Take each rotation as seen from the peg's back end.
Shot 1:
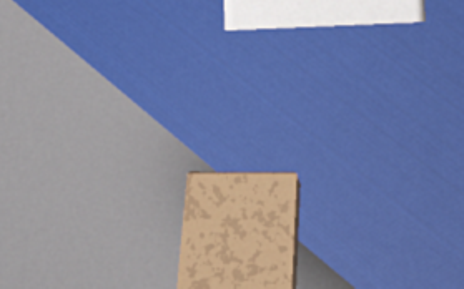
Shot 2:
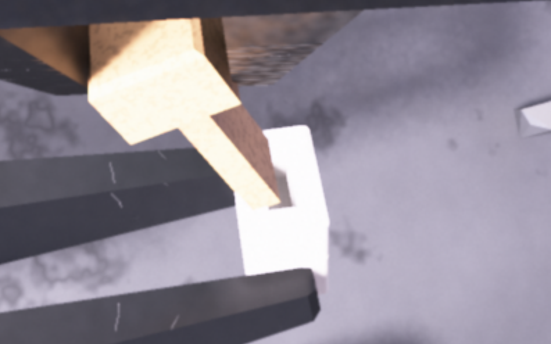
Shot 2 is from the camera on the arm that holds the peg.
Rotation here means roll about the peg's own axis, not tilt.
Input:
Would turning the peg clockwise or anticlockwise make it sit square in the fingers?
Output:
Clockwise
